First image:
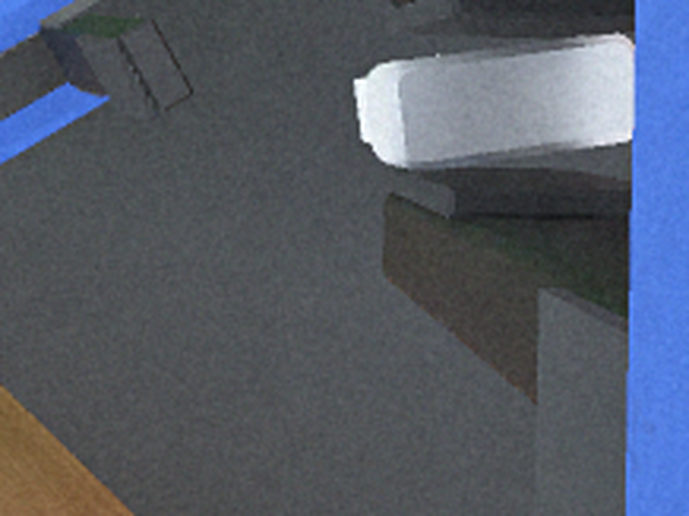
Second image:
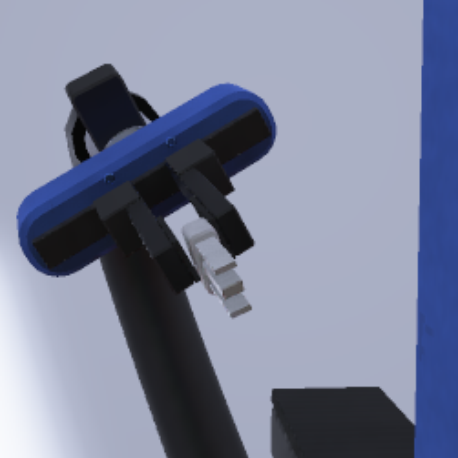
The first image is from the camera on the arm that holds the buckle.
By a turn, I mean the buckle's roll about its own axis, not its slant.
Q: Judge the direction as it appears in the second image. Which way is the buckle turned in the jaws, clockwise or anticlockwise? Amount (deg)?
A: 9° clockwise
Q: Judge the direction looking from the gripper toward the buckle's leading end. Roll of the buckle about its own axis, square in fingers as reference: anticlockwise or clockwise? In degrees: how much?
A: 9° anticlockwise
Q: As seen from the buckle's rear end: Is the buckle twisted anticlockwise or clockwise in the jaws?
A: Anticlockwise
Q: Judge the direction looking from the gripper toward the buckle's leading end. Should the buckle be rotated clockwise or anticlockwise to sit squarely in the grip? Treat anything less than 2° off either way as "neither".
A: Clockwise
